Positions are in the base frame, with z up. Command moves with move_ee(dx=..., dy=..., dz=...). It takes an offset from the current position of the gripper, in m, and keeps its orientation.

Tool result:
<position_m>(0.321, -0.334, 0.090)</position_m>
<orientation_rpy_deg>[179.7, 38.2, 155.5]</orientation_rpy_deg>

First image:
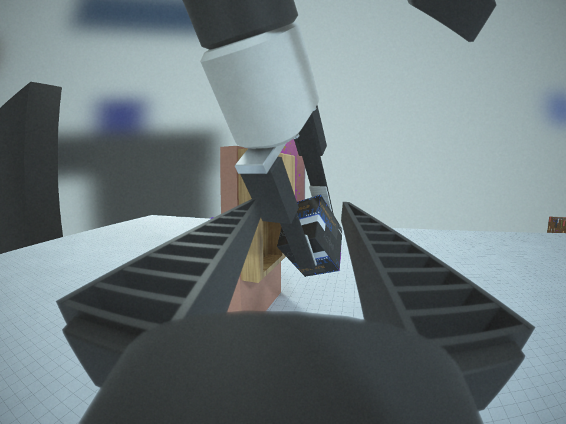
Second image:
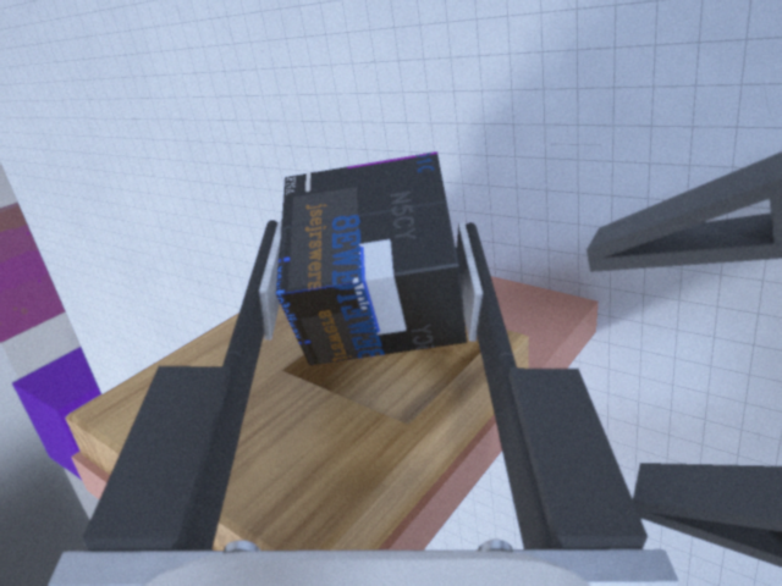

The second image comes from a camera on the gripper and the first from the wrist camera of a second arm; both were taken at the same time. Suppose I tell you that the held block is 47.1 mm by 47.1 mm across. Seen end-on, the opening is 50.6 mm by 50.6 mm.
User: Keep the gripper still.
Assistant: move_ee(dx=0.000, dy=0.000, dz=0.000)
